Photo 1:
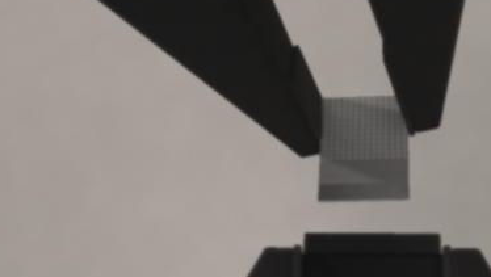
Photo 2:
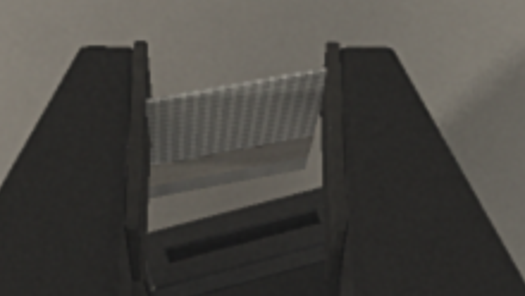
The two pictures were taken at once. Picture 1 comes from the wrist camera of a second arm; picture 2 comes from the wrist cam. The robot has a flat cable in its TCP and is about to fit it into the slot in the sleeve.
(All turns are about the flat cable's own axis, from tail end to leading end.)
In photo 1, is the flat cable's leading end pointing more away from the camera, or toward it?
toward

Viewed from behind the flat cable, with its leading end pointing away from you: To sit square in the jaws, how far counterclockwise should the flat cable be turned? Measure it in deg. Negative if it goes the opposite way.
-13

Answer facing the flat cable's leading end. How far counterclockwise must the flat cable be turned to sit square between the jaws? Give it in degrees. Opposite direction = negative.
13

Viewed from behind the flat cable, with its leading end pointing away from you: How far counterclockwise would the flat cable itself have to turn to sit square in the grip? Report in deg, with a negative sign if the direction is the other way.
-13
